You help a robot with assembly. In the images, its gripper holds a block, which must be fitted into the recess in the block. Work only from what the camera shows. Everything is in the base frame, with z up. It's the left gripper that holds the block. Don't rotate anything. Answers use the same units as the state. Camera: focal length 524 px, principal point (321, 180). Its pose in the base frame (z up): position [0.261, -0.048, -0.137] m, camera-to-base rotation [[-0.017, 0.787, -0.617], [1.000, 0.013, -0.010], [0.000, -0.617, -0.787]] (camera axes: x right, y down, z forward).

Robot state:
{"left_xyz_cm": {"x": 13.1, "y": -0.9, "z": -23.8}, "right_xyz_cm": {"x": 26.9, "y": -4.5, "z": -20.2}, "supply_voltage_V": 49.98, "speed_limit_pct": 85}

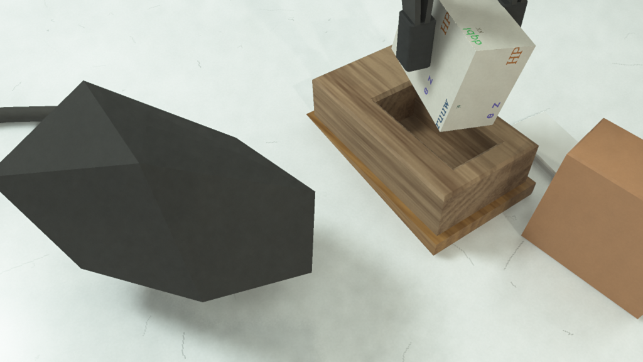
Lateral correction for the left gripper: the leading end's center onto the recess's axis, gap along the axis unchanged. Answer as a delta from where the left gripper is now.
{"x": 0.0, "y": 0.0, "z": 0.0}
